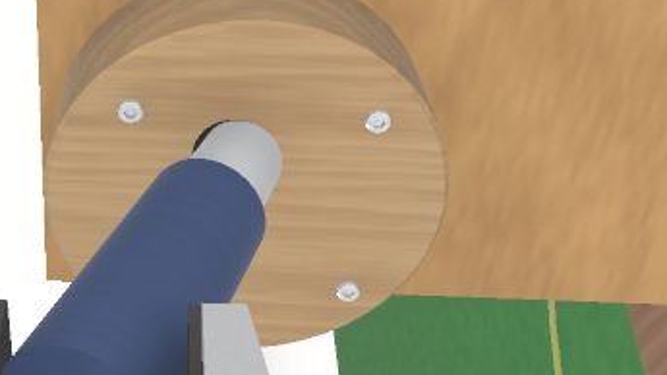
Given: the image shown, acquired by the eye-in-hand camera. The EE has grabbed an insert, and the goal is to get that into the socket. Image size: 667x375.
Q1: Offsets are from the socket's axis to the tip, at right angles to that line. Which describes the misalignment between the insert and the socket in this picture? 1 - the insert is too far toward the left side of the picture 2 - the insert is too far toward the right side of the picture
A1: 2
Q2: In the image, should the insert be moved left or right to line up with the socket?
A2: Left
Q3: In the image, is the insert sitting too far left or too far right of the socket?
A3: Right
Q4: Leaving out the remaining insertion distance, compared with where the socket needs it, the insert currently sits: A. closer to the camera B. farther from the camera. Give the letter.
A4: A
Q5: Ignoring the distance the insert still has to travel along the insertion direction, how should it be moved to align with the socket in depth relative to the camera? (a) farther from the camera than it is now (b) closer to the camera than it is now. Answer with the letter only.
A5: a
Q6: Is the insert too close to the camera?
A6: Yes.
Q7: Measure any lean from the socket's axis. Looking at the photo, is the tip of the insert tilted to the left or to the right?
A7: To the right.
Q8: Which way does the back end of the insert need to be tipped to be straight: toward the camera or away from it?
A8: The back end needs to be tipped away from the camera.
